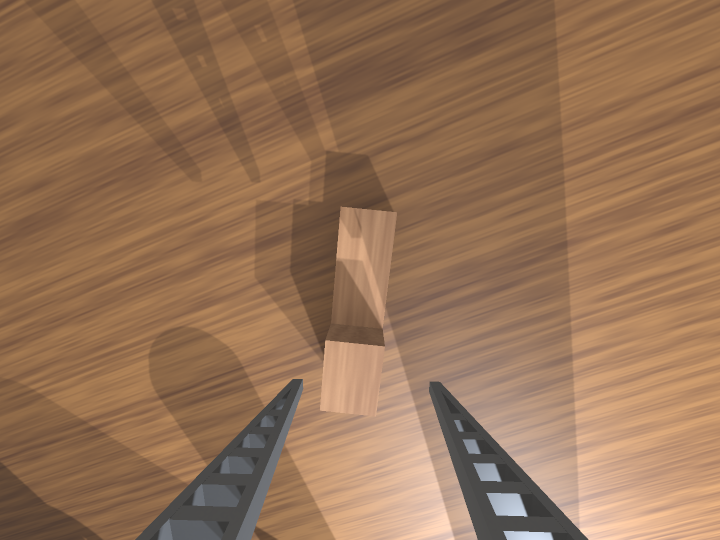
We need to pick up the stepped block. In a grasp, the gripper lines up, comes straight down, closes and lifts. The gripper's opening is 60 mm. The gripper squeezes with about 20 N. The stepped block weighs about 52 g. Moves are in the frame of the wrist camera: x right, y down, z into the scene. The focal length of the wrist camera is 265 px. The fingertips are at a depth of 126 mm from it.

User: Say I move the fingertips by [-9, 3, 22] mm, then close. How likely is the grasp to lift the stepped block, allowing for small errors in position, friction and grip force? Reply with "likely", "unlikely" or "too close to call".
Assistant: likely

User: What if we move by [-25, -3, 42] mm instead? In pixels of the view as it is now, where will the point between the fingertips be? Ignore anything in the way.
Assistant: [325, 351]

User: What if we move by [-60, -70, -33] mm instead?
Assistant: [195, 225]
